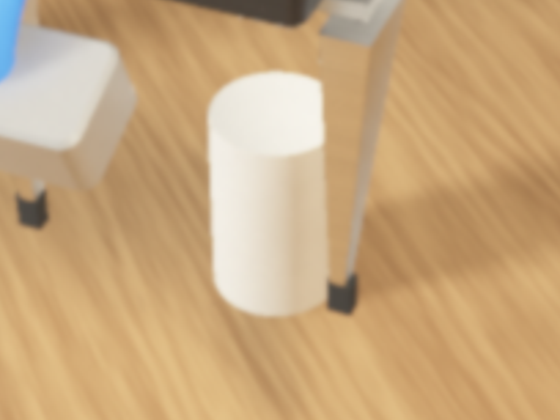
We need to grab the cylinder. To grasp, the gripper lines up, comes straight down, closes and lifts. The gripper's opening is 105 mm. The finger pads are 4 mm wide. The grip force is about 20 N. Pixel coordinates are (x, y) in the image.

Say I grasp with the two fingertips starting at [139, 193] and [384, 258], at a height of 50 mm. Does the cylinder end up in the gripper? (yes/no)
no
